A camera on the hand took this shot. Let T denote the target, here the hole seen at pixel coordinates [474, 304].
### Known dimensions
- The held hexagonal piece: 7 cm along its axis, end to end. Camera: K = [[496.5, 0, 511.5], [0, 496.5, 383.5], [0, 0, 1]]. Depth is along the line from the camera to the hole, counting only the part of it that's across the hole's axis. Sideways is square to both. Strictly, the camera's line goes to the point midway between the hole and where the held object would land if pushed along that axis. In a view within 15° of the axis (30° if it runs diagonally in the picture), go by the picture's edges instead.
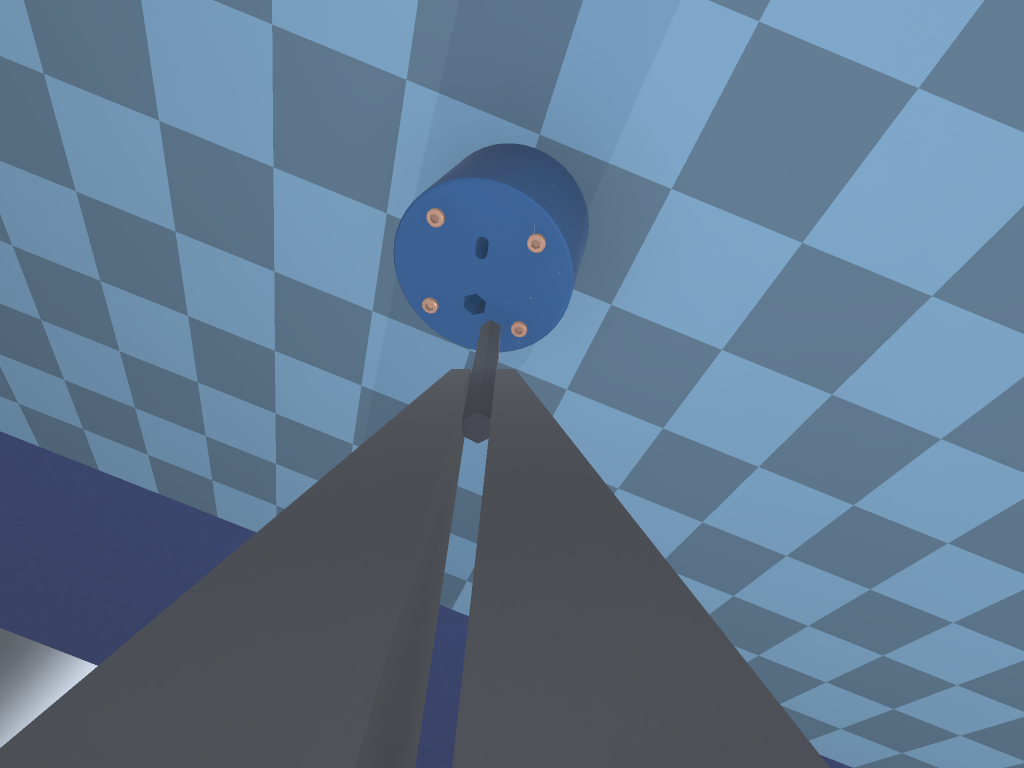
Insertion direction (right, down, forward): [0.23, -0.60, 0.77]
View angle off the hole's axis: 33.3 deg
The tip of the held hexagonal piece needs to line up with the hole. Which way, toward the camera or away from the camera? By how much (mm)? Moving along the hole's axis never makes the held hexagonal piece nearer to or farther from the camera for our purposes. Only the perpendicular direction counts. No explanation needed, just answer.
Toward, 2.5 mm
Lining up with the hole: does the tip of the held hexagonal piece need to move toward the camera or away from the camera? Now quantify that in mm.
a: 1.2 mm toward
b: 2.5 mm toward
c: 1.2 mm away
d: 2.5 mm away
b
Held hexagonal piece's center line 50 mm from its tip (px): (482, 390)
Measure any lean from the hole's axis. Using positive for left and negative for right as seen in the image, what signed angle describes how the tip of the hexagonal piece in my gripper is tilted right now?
4.6°
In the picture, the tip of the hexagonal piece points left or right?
left
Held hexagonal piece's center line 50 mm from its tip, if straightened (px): (440, 430)
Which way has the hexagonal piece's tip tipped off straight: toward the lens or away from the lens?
Away from the lens, by 19.2°.
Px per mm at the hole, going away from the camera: 2.5
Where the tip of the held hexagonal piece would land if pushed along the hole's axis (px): (494, 322)
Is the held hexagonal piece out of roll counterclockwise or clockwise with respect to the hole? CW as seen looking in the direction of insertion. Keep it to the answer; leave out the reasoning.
Counterclockwise
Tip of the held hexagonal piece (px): (490, 330)
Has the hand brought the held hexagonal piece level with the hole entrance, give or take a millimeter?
No
